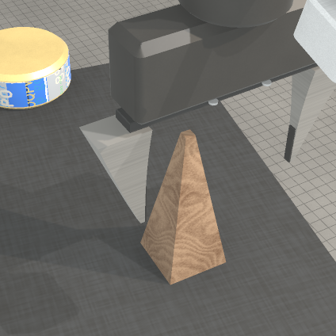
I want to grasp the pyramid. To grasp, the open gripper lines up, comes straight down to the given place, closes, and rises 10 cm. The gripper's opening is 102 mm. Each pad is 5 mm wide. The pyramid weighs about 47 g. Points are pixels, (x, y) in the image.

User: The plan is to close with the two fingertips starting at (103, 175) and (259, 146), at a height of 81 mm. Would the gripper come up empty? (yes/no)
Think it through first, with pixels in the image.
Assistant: Way in: clear.
The fingers overlap it by 23 mm from their tips.
Width at the pads: 15 mm
Once gripped, the pads press on it about 15° from head-on.
Weight: about 47 g
Center of mass: (184, 221), 3 mm horizontally from the middle of where it's gripped
The pads can hold that.
Answer: no
